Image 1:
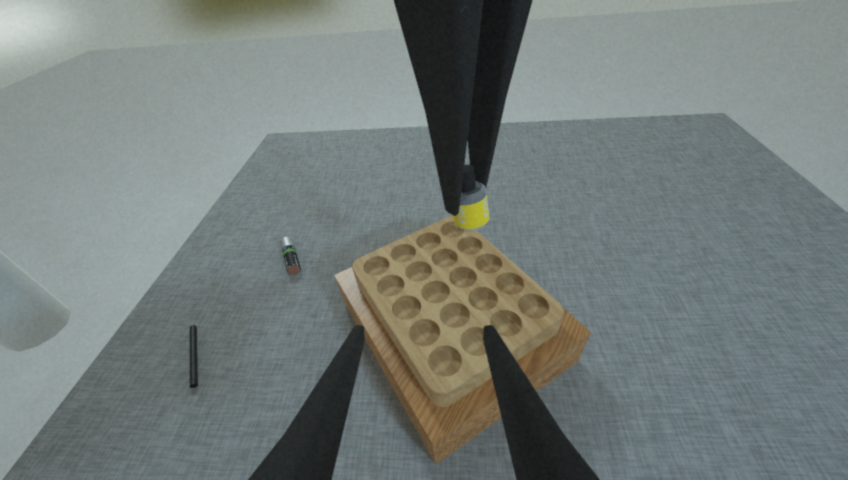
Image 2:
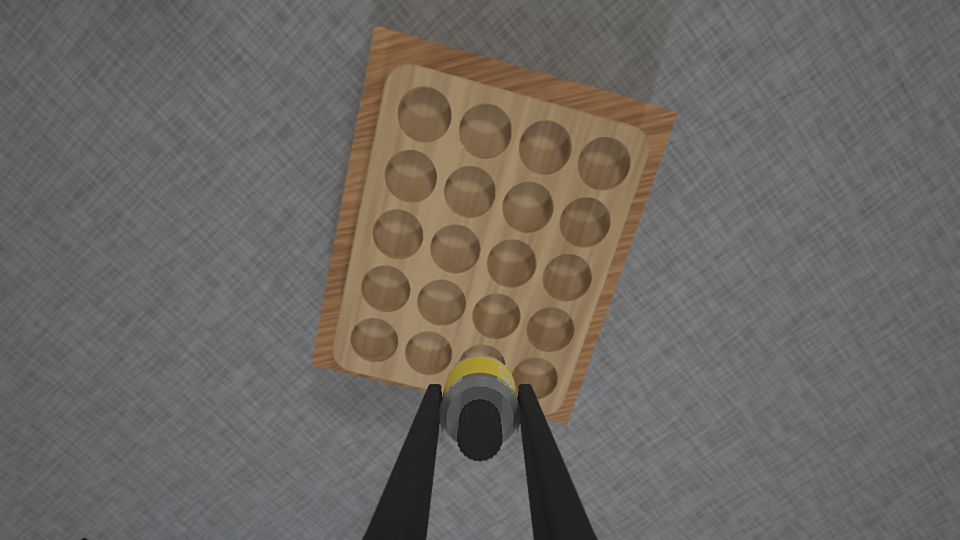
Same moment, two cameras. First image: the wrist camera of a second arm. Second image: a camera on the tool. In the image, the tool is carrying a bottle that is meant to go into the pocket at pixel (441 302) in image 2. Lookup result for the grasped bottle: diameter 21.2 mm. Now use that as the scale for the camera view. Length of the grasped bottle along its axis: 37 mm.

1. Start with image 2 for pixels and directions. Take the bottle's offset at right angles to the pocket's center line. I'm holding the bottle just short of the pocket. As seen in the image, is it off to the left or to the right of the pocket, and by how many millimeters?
To the right, 18 mm
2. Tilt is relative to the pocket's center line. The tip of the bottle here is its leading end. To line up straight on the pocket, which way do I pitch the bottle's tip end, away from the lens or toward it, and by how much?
Toward the lens, 10°
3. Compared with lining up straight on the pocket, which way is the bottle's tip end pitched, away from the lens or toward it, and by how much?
Away from the lens, 10°
